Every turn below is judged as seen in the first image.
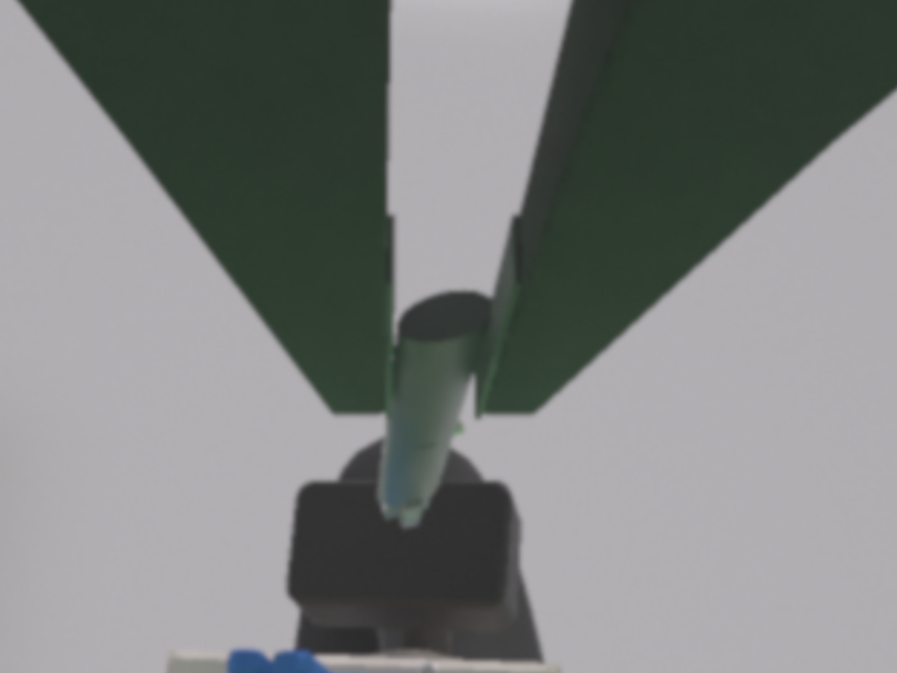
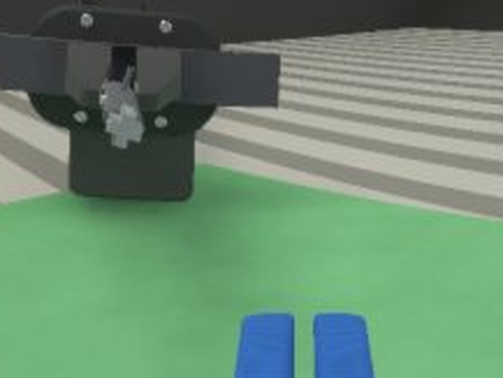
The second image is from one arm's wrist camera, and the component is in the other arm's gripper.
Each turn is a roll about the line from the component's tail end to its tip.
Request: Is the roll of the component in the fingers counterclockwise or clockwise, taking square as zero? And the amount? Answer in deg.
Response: Counterclockwise, 16 degrees
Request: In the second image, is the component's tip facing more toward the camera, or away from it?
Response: Toward
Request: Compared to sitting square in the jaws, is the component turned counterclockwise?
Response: Yes
